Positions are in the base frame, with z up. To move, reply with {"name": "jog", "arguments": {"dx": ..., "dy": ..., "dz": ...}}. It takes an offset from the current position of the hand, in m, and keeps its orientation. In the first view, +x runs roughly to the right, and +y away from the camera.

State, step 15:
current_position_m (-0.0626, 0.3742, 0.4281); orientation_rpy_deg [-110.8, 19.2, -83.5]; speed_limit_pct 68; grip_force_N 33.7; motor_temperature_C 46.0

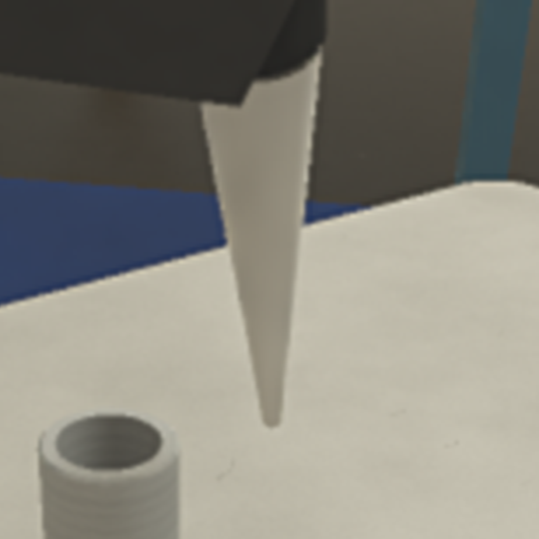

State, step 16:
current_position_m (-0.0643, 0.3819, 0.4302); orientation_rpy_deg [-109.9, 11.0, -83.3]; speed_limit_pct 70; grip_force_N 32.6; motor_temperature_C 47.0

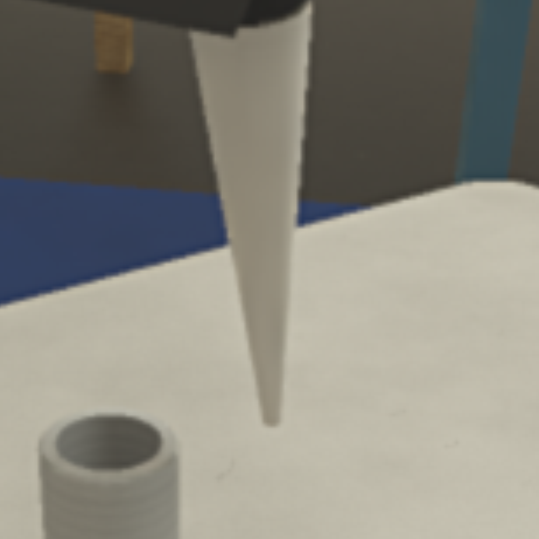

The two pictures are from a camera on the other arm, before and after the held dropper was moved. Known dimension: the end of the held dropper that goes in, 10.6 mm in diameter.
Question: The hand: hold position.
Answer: {"name": "jog", "arguments": {"dx": 0.0000, "dy": 0.0000, "dz": 0.0000}}
